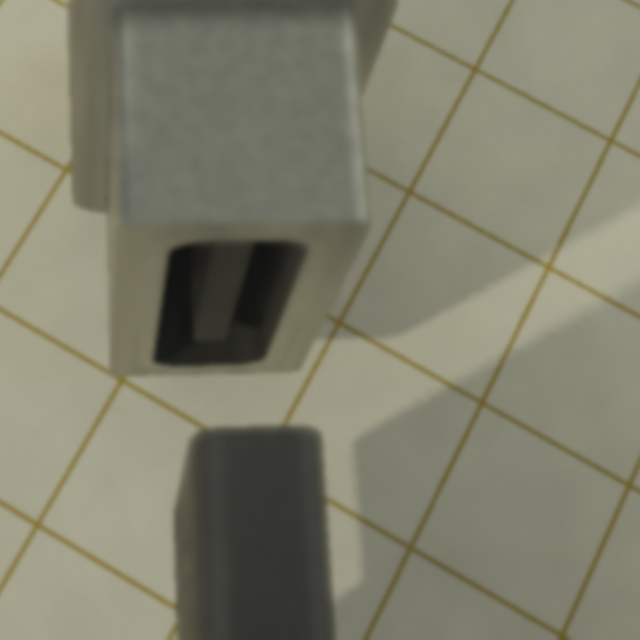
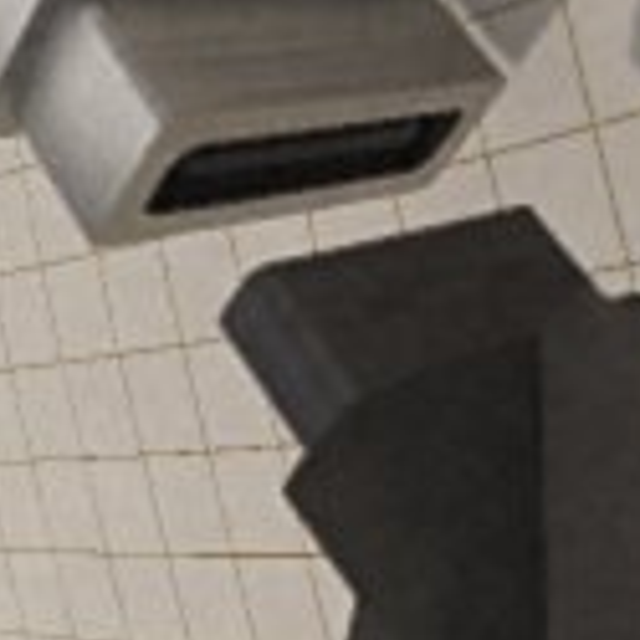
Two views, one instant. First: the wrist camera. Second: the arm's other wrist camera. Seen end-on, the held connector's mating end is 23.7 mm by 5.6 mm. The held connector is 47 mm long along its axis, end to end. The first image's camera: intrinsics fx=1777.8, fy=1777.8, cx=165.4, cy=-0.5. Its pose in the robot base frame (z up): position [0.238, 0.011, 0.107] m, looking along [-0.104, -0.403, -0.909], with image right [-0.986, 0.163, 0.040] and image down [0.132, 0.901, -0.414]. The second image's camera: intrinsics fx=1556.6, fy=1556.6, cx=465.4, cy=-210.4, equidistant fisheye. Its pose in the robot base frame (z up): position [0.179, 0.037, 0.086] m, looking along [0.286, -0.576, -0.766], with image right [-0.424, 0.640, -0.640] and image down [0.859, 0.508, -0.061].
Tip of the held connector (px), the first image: (239, 473)
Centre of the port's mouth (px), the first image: (222, 310)
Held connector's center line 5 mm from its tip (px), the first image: (244, 584)
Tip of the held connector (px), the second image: (384, 259)
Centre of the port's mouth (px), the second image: (315, 159)
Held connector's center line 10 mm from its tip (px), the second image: (486, 394)
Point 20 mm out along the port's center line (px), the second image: (513, 421)
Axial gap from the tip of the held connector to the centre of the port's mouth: 8.1 mm
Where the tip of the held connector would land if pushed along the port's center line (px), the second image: (307, 157)
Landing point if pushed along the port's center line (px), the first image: (231, 305)
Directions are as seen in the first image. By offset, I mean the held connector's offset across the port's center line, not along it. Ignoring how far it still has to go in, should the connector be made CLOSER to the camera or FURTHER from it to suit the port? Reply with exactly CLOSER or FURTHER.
FURTHER
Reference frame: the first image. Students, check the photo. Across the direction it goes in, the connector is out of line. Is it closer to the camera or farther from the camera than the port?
Closer
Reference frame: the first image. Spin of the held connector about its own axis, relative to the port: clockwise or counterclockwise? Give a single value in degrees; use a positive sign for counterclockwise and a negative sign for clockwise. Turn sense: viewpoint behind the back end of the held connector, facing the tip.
1
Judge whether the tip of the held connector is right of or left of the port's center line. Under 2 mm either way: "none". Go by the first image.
none
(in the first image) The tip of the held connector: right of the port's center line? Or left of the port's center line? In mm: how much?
Right, 0.5 mm
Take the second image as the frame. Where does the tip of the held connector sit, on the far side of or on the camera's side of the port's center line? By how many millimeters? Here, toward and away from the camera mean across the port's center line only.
Camera's side, 0.9 mm
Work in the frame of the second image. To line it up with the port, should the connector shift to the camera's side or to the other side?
the other side
